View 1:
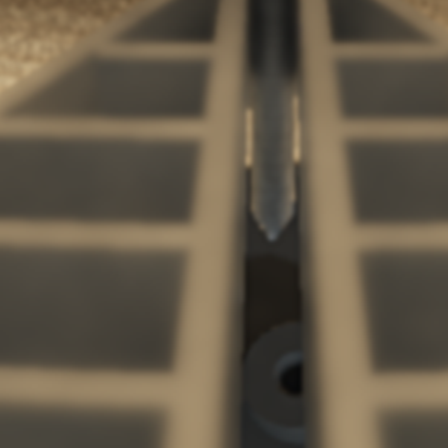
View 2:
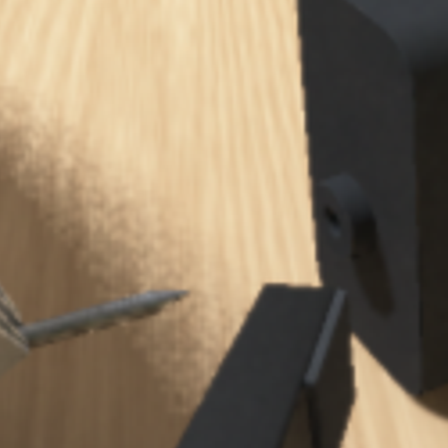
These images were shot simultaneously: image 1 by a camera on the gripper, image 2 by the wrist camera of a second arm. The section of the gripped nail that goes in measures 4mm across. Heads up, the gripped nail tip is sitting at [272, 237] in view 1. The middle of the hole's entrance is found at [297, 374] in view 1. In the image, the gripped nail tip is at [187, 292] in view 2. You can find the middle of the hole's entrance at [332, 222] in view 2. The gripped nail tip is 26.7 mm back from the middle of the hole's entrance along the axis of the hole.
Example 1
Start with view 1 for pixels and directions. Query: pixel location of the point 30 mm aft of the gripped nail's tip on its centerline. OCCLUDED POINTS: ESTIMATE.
[273, 59]
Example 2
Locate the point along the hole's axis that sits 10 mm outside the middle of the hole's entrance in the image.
[285, 342]
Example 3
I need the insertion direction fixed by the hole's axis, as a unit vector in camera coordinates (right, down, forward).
[0.15, 0.66, 0.74]
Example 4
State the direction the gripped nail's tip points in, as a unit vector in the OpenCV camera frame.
[0.00, 0.69, 0.73]
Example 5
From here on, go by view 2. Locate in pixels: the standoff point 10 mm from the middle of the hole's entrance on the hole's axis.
[279, 241]
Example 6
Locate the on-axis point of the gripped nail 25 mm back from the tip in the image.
[41, 333]
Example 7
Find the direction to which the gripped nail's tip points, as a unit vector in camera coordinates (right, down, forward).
[0.90, -0.23, 0.37]
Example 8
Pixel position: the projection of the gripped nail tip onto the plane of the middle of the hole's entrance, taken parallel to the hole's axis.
[330, 240]
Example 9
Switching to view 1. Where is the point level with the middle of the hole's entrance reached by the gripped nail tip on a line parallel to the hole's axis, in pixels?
[306, 338]
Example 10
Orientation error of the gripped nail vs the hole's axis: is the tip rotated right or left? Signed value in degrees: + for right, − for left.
-9
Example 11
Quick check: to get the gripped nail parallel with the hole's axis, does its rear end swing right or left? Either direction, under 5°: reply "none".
left
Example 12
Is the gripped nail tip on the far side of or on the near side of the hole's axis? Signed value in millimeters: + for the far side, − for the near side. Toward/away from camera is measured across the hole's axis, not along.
4.0
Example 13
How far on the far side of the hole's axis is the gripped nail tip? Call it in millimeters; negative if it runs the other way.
4.0
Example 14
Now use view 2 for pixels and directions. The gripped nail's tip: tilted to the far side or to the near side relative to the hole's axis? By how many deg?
near side, 8°
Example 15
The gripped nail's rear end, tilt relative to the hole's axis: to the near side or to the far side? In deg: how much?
far side, 8°
